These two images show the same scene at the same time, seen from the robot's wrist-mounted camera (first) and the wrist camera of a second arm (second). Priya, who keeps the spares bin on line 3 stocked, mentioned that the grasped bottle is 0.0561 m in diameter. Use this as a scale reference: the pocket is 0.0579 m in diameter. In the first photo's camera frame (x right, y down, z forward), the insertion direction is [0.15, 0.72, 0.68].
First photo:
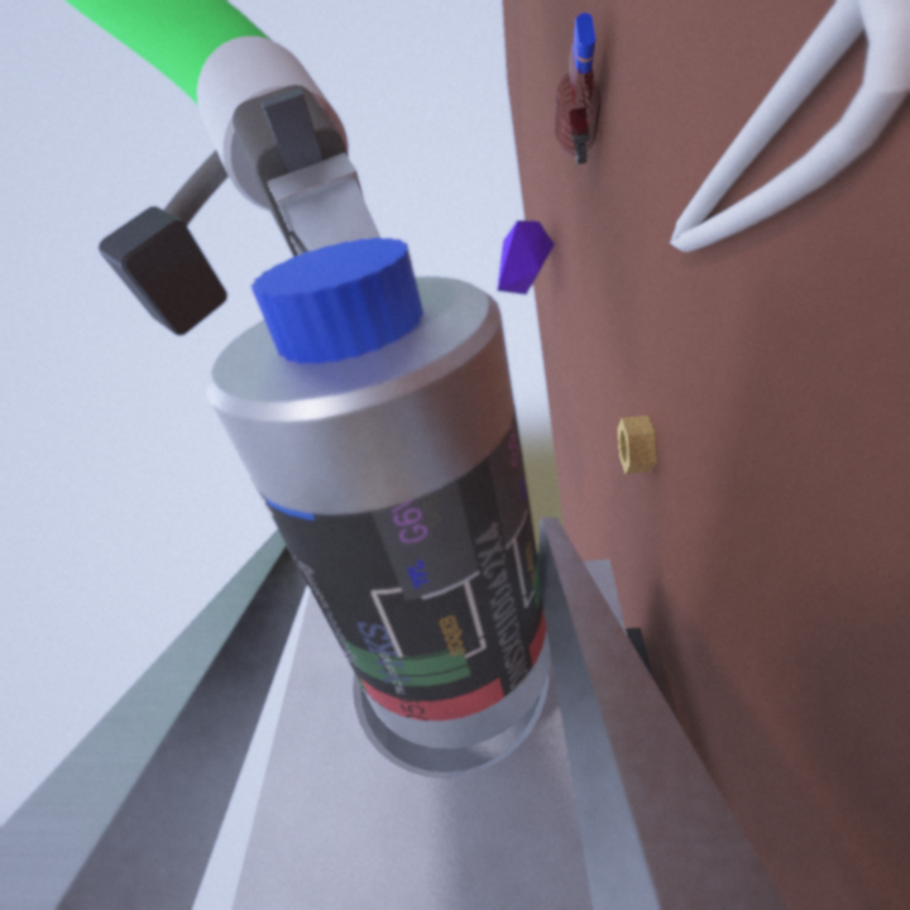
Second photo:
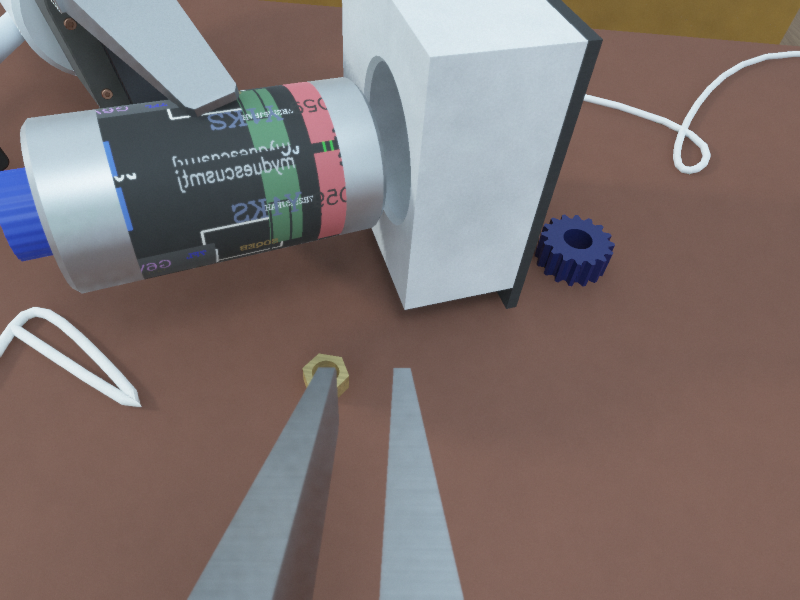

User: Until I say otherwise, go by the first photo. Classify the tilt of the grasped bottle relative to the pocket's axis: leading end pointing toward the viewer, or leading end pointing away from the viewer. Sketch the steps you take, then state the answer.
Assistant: Leading end at (457, 655)
50 mm back along its center line: (418, 537)
If it were straight, that would be at (426, 556)
The difference has a component of 21.2 px away from the viewer
At about 3.26 px/mm, that's 21.2 / 3.26 = 6.5 mm
Its tail end leans asin(6.5 / 50) = 7° that way, so its leading end points toward the viewer
Answer: toward
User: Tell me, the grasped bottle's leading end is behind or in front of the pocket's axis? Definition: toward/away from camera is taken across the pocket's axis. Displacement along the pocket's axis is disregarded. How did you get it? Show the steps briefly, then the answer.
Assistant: The first photo: leading end at (457, 655), pocket at (449, 667)
The second photo: leading end at (358, 154), pocket at (385, 143)
Let g be the gap along the axis, d the offset away from the first photo's camera, and s the offset to the right in the first photo
s ≈ 3.5 mm
In the first photo it looks 2.4 mm out along the axis: 0.45 g + 0.89 d - 0.02 s = 2.4
In the second photo it looks 10.5 mm out along the axis: 0.97 g - 0.24 d + 0.08 s = 10.5
Solving: g = 10.0 mm, d = -2.3 mm
Answer: in front
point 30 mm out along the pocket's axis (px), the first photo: (432, 618)
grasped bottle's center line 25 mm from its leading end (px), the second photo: (295, 166)
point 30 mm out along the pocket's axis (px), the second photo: (306, 154)
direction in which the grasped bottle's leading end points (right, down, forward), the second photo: [0.91, -0.25, 0.34]
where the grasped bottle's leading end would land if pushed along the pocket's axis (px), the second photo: (383, 151)
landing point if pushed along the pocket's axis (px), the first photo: (461, 670)
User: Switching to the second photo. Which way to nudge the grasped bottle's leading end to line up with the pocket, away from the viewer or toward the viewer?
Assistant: toward
